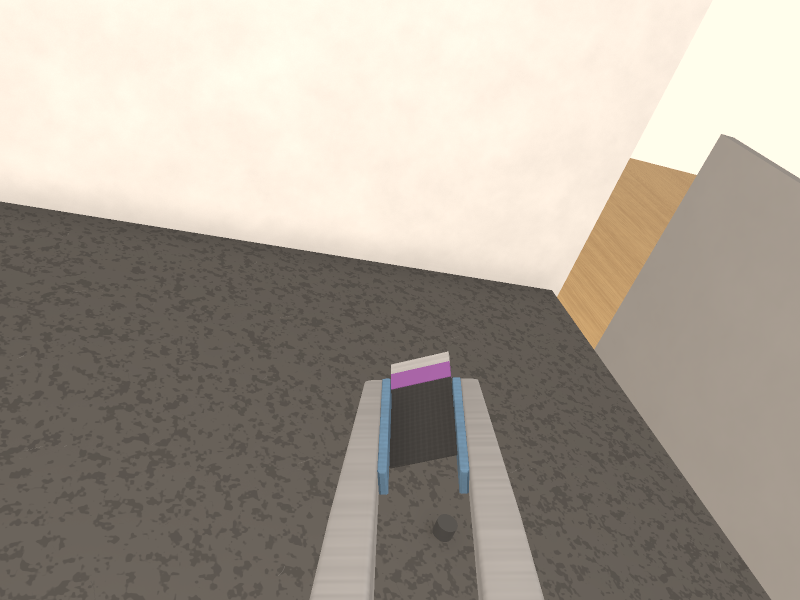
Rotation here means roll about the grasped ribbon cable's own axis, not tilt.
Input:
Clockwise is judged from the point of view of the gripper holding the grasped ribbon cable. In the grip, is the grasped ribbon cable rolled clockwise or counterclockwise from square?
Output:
Counterclockwise
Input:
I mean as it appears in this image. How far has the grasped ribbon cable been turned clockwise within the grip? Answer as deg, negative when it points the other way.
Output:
-15
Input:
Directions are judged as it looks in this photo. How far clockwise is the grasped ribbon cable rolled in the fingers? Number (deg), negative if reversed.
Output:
-15
